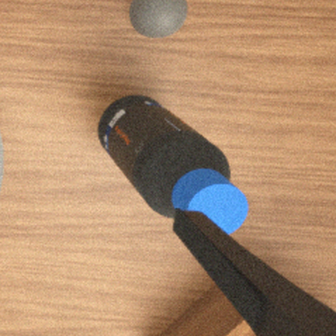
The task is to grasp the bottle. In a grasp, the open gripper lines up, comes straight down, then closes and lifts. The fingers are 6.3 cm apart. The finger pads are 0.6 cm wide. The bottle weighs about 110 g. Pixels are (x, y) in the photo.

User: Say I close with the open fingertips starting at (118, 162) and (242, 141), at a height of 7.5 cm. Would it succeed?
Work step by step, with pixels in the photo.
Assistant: Way in: clear.
The fingers overlap it by 1.0 cm from their tips.
They meet a corner or a slope.
That's too steep for friction to hold.
Answer: No
